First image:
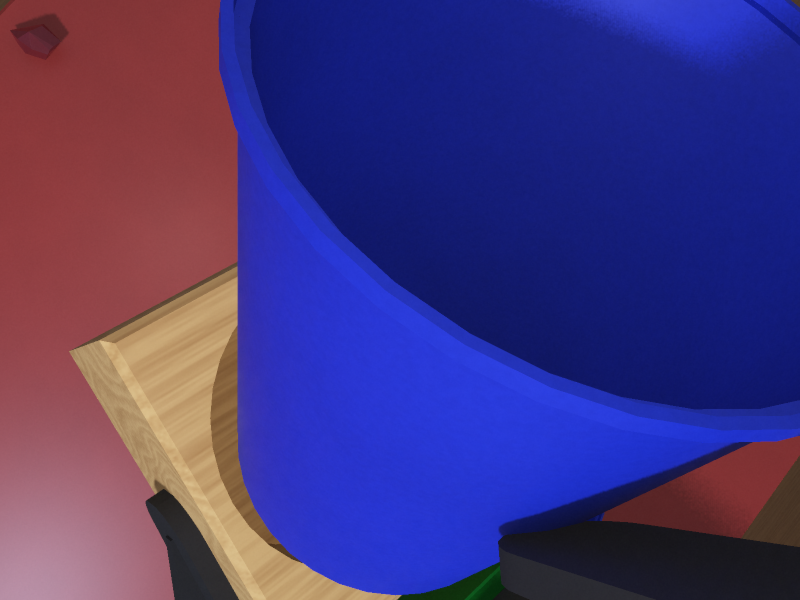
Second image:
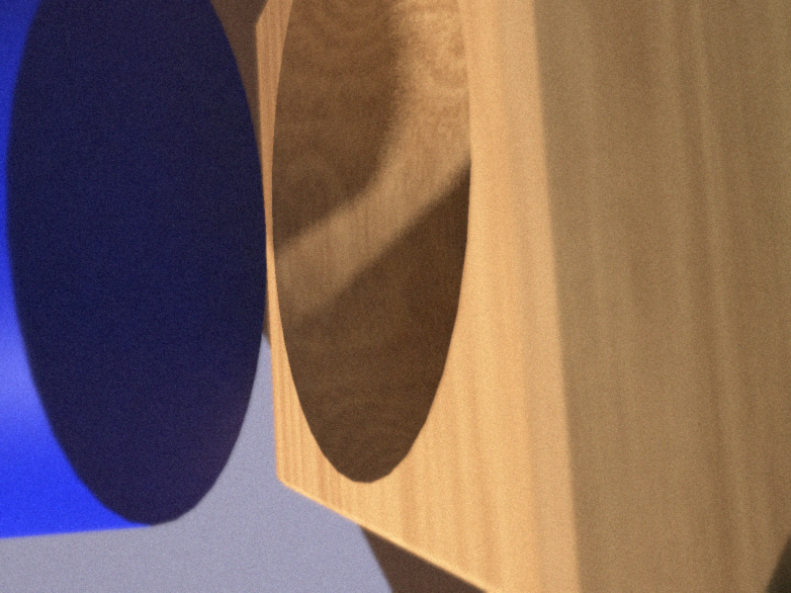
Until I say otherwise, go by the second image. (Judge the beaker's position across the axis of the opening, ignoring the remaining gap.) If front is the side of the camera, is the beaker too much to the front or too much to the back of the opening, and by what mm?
Too much to the front, 3.5 mm.

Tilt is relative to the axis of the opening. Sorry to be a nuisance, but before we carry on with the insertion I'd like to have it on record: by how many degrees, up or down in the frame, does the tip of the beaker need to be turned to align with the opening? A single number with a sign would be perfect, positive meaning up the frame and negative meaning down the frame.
-3°

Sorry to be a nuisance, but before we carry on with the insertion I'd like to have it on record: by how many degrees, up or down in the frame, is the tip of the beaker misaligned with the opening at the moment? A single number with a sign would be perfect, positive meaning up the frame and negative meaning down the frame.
+3°

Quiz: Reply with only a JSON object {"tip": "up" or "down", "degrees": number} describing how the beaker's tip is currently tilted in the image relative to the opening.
{"tip": "up", "degrees": 3}

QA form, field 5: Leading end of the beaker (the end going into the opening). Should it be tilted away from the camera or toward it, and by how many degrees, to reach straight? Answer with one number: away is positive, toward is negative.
30°

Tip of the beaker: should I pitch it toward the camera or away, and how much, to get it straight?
Away, 30°

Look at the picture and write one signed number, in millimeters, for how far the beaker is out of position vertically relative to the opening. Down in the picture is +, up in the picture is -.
+4.6 mm
